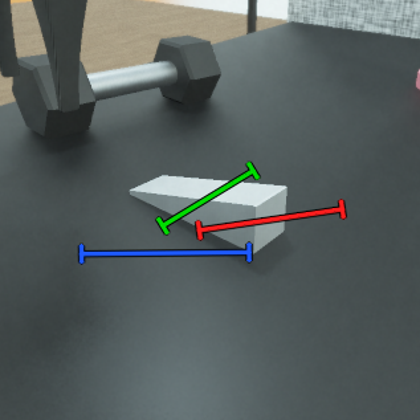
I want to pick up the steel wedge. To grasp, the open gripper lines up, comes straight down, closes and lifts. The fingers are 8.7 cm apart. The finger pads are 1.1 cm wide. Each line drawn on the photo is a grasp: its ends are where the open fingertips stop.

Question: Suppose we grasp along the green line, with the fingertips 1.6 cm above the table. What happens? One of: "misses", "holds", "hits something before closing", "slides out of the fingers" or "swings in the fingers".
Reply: holds
